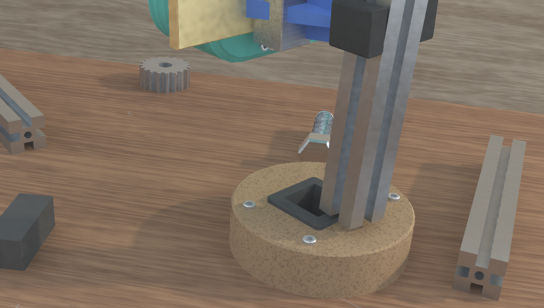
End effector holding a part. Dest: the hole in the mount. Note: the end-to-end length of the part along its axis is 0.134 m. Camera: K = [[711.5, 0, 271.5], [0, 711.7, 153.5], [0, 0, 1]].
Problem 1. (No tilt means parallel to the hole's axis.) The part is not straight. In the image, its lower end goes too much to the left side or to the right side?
left

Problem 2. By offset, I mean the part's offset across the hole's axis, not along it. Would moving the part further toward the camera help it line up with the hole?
No

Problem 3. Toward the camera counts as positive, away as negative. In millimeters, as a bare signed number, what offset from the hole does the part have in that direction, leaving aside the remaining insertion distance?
12

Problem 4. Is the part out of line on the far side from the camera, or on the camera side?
On the camera side, 12 mm.

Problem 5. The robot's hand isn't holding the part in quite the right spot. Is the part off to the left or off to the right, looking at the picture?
It's off to the right.

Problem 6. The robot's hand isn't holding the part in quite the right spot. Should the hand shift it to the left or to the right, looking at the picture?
It should shift it to the left.

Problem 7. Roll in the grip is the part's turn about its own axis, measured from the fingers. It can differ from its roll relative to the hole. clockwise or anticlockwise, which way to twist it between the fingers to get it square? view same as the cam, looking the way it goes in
anticlockwise

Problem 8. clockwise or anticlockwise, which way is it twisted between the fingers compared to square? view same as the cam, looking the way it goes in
clockwise

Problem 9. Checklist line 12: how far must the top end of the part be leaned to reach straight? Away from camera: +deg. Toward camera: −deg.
-2°

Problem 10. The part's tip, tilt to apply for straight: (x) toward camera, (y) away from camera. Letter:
y

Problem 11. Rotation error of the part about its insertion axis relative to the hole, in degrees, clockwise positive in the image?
+8

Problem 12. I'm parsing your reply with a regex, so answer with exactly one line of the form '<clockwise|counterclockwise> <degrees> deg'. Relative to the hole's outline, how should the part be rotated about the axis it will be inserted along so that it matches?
counterclockwise 8 deg

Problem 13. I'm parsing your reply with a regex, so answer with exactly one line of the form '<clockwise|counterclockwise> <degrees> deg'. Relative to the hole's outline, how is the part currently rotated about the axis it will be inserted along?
clockwise 8 deg
